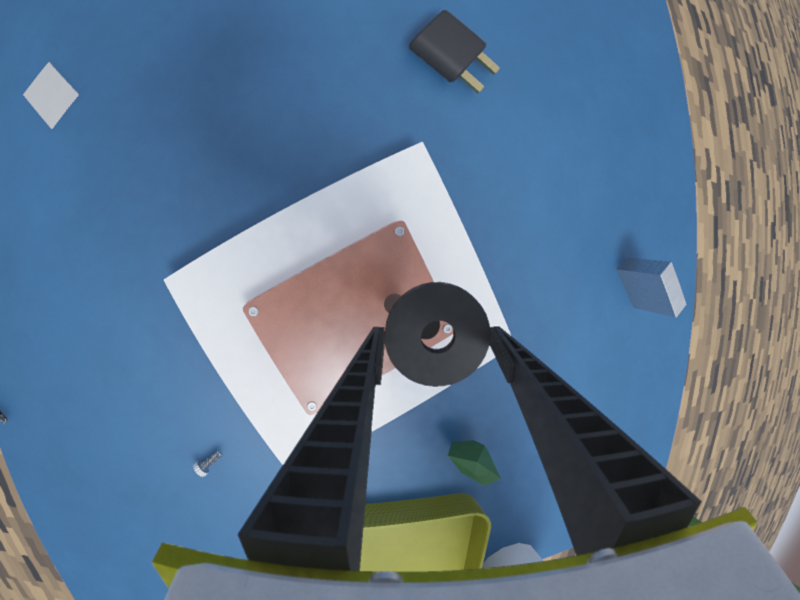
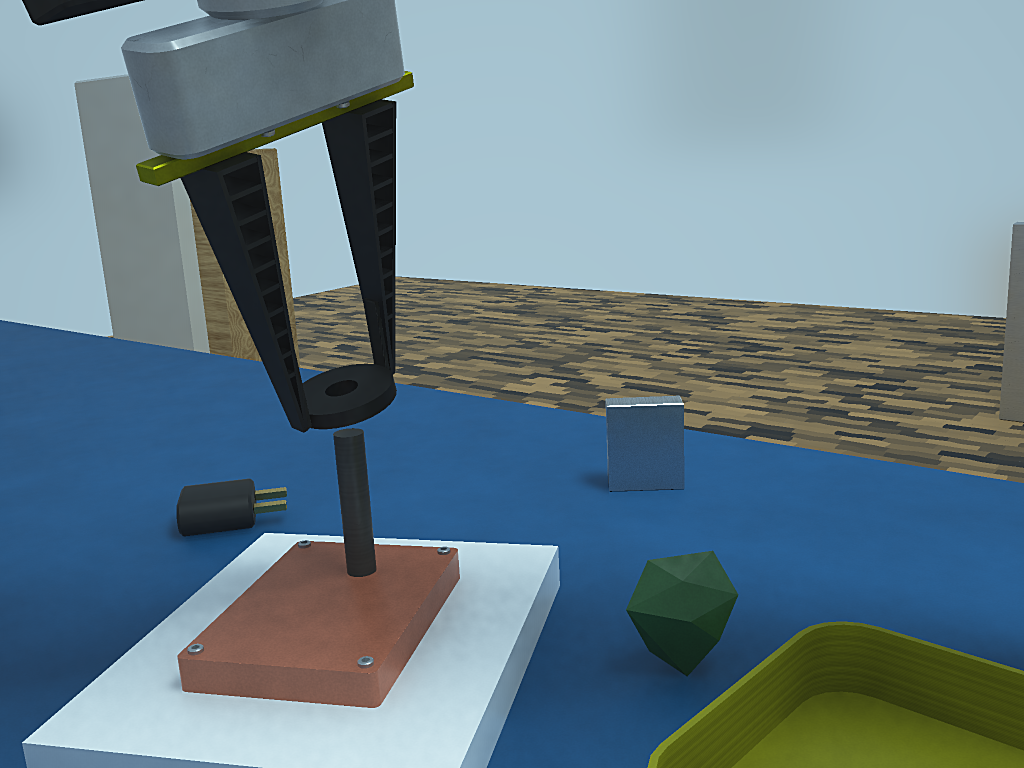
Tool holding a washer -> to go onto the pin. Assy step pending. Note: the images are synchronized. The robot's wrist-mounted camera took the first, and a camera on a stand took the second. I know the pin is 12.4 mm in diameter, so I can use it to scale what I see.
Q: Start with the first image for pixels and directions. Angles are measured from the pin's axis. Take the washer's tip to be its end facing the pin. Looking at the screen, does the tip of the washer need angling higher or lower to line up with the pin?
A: Lower
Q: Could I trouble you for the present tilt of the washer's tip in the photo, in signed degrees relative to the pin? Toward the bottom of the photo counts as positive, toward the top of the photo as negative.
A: -2.5°
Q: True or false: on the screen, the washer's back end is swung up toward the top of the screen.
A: False
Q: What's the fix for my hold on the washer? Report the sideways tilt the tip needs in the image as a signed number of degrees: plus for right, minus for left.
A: -14.3°
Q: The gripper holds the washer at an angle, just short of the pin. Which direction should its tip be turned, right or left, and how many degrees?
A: Left, 14.3 degrees
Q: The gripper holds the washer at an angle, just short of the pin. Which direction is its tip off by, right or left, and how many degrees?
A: Right, 14.3 degrees
